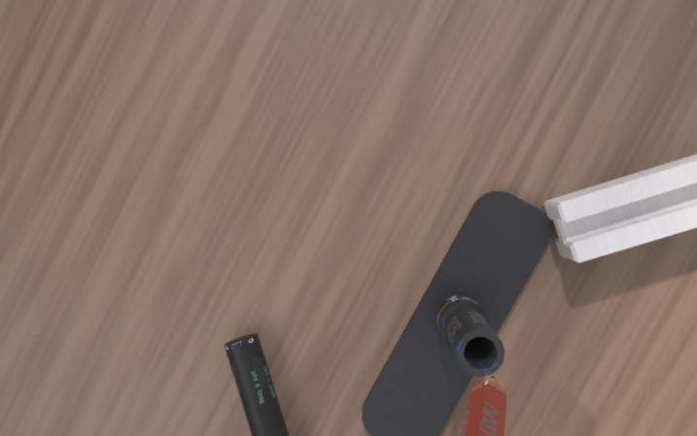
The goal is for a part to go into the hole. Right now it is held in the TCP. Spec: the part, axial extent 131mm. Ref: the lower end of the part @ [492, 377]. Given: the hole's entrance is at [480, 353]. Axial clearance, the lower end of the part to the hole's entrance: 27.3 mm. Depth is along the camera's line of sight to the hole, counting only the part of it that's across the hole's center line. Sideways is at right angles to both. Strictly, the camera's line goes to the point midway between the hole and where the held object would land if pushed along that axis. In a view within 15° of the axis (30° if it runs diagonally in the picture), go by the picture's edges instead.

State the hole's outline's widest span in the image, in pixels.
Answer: 33
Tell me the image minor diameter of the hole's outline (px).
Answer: 32
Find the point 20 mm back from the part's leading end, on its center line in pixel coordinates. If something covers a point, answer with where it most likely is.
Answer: [489, 397]
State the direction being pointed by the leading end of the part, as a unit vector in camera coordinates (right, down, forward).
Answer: [0.28, -0.04, 0.96]
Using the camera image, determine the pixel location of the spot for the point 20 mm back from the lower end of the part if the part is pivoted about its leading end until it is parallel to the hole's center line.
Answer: [504, 398]
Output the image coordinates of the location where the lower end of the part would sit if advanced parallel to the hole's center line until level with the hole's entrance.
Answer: [479, 355]
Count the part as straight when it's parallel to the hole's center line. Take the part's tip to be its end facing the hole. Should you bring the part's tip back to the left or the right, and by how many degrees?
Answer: The left, 10°
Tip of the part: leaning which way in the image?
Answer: Right
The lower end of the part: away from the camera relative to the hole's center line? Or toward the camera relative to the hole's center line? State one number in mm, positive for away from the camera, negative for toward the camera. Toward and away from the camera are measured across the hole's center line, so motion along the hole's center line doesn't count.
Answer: 0.7
